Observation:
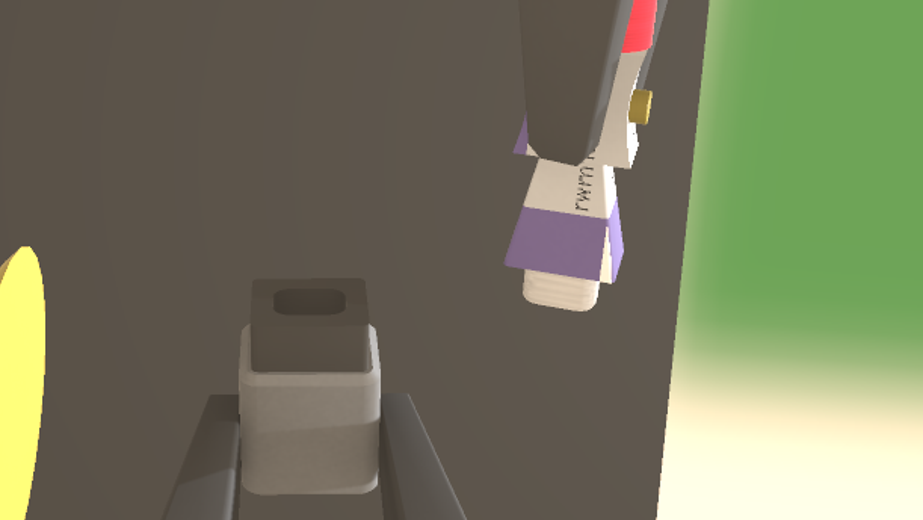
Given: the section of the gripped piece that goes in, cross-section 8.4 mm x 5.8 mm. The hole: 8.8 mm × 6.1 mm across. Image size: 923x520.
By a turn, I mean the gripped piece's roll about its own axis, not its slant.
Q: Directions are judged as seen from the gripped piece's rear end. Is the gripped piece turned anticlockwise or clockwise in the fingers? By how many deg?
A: anticlockwise, 12°
